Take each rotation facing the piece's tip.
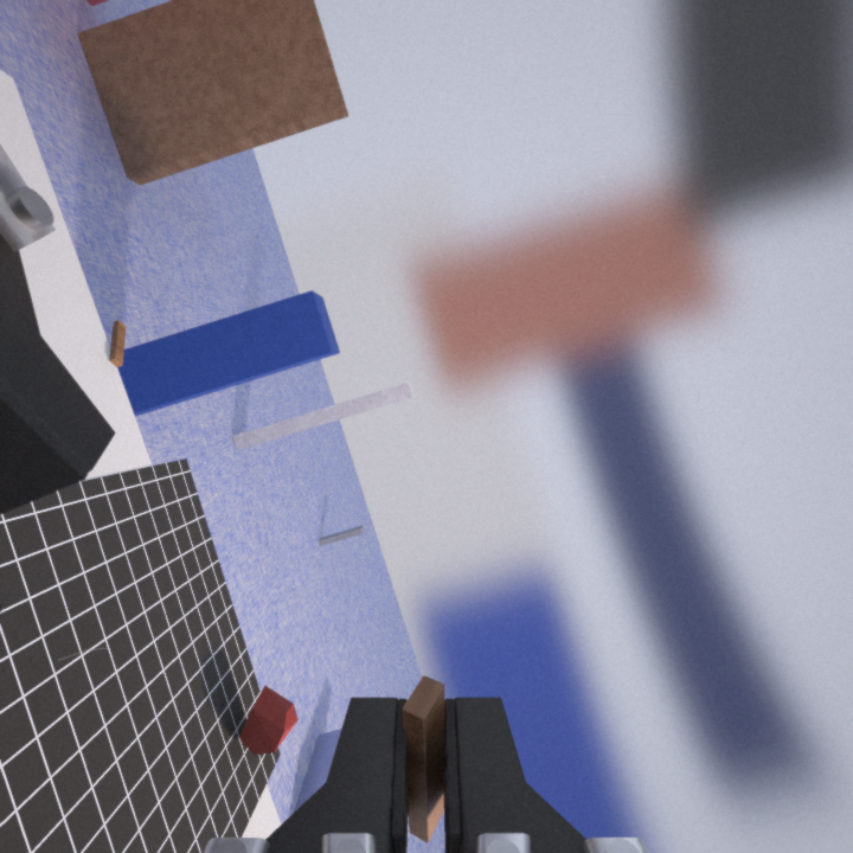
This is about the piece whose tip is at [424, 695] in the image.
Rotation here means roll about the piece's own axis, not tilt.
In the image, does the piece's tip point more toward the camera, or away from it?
Toward
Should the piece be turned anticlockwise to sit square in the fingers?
Yes
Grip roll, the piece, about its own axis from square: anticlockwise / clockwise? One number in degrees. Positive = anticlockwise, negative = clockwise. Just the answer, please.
-28
